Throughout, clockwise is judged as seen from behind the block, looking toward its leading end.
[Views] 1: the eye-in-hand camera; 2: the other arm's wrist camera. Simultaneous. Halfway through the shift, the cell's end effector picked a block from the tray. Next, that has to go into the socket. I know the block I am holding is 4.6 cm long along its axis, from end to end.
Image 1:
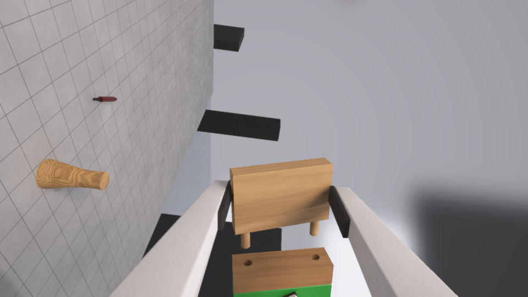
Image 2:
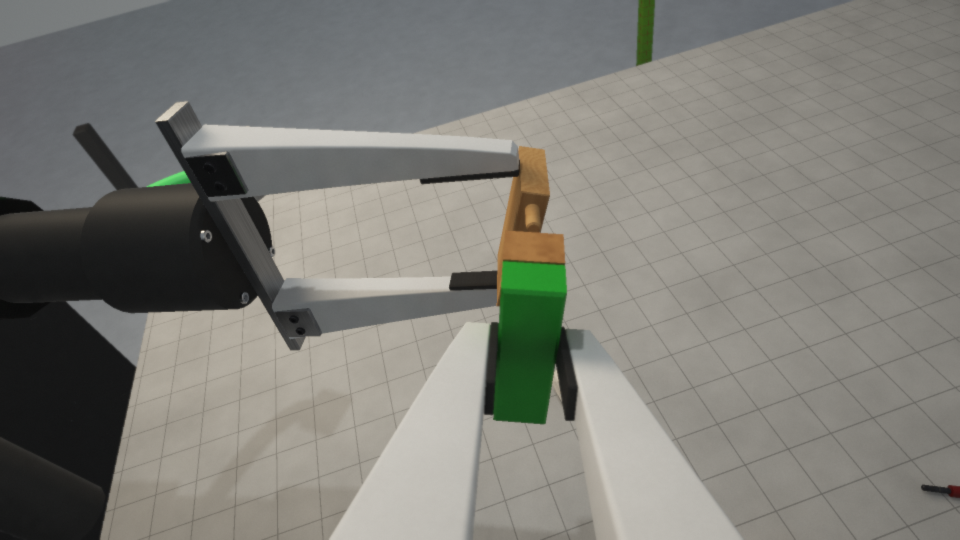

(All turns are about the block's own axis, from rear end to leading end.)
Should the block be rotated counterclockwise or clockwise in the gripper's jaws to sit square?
Clockwise
